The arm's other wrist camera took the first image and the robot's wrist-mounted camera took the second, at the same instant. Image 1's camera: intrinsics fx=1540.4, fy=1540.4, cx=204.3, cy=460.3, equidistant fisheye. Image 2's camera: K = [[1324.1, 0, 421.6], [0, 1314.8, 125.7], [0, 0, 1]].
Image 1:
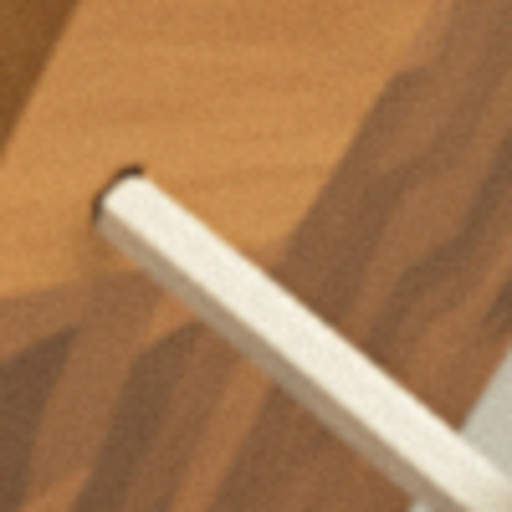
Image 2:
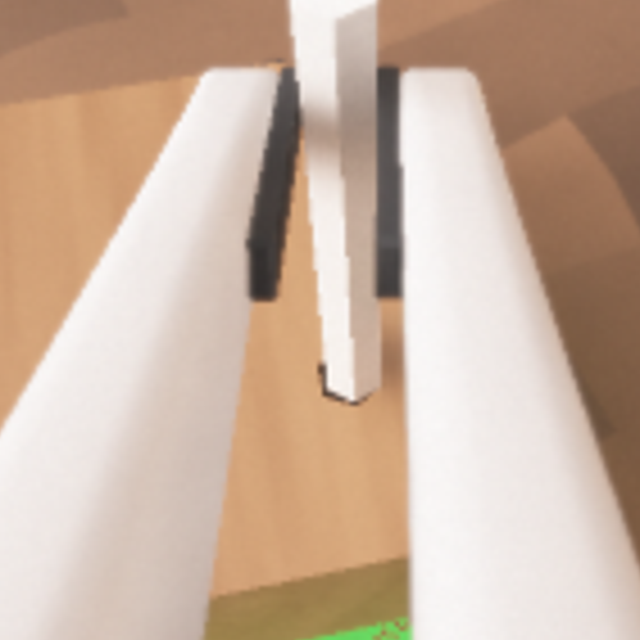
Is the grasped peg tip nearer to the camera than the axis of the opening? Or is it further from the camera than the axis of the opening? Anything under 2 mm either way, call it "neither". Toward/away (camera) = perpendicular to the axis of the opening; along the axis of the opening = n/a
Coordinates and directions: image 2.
neither
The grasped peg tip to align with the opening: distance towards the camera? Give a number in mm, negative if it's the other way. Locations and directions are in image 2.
-0.4
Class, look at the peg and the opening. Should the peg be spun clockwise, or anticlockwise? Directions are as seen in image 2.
anticlockwise
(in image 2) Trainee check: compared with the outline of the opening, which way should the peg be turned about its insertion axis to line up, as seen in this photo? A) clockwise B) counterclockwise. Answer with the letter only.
B
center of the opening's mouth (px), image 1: (117, 194)
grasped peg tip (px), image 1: (120, 205)
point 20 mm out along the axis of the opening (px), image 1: (254, 307)
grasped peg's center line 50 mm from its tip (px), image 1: (484, 509)
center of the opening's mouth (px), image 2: (349, 374)
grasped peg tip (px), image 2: (354, 373)
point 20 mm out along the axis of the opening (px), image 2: (346, 302)
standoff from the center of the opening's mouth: 1.2 mm
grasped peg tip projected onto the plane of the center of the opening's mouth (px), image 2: (354, 377)
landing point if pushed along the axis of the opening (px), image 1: (112, 198)
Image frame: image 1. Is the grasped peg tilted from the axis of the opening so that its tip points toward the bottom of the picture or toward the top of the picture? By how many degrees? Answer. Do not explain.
0°
